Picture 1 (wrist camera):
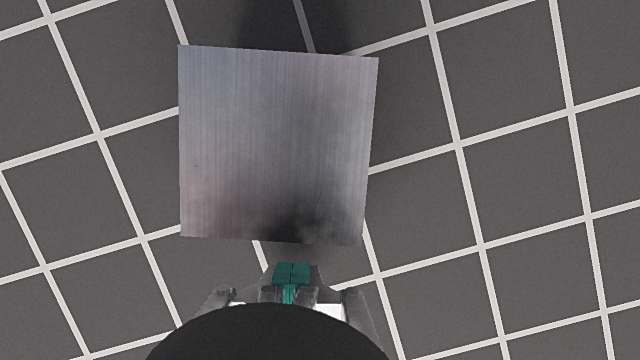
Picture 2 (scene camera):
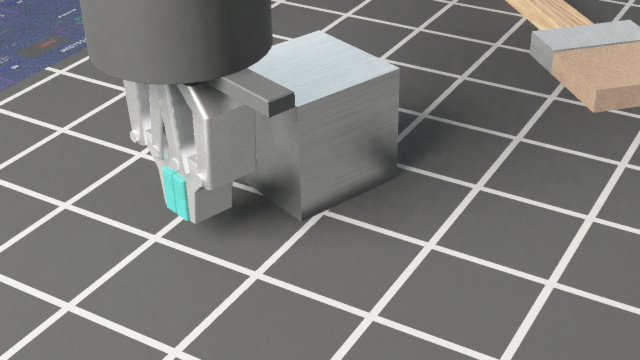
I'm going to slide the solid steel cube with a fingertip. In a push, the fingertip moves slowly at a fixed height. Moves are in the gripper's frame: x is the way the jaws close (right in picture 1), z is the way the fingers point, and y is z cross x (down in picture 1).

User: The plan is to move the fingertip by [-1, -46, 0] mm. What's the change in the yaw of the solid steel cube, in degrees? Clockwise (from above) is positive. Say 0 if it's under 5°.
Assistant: 0

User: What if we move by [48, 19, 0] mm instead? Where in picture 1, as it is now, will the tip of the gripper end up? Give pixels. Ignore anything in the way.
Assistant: [405, 327]
